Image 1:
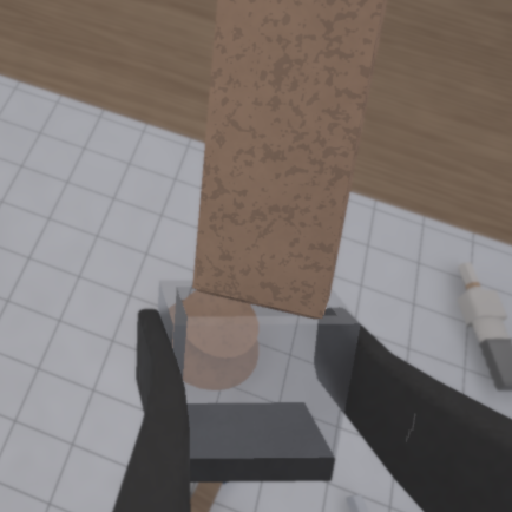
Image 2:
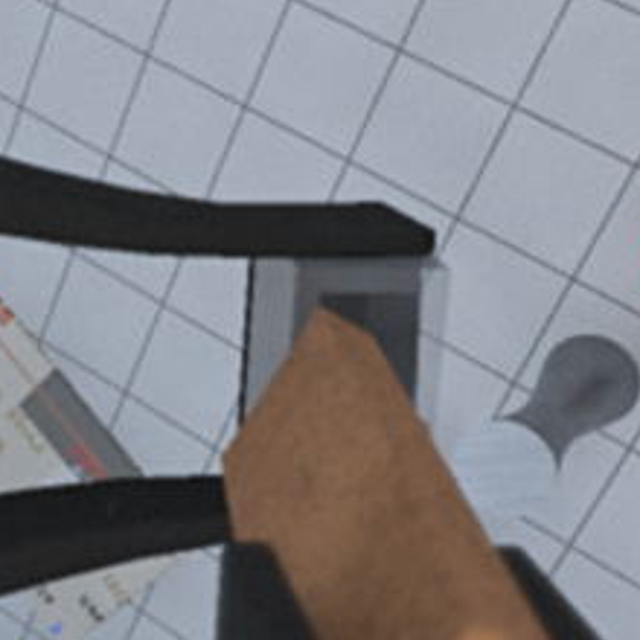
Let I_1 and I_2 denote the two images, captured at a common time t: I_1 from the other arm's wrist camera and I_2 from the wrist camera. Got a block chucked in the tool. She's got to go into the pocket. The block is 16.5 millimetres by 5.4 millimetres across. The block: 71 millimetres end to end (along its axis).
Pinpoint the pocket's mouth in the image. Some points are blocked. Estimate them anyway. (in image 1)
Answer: [253, 300]
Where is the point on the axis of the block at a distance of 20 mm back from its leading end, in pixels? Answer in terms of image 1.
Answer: [279, 153]
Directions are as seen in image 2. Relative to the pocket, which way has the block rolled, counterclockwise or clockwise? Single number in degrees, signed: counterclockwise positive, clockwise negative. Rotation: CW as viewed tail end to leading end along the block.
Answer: -28
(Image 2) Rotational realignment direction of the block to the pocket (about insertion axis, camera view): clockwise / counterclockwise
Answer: counterclockwise
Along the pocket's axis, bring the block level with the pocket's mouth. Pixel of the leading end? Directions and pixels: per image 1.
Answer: [256, 324]
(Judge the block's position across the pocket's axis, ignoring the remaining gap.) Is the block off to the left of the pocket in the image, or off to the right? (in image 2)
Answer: It's off to the left.
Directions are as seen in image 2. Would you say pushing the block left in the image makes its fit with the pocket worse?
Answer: Yes
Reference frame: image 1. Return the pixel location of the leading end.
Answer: [259, 299]
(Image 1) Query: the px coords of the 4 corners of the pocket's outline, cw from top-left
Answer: [176, 286], [314, 285], [337, 315], [187, 316]
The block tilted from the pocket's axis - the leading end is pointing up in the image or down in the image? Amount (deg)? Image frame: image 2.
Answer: 0 degrees
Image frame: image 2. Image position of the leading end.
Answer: [294, 394]
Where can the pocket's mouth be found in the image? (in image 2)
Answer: [361, 399]
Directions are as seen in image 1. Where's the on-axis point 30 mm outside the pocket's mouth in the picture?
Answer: [278, 86]
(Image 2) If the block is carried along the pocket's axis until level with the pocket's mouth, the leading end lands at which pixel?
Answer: [286, 383]
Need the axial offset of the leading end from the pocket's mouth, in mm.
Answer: 4 mm
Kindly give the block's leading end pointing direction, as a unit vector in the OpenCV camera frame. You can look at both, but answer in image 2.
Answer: [0.13, -0.28, 0.95]
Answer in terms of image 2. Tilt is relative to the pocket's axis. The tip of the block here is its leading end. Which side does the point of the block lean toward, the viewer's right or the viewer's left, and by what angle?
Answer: The viewer's right, 4°
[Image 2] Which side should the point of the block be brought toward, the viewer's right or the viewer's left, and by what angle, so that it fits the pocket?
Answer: The viewer's left, 4°
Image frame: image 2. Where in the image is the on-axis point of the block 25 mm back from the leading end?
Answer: [326, 486]
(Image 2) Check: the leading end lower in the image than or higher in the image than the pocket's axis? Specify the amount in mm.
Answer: Higher, 2 mm
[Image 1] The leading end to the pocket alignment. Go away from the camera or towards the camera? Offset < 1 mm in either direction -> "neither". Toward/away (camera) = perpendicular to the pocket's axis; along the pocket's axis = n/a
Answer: Away
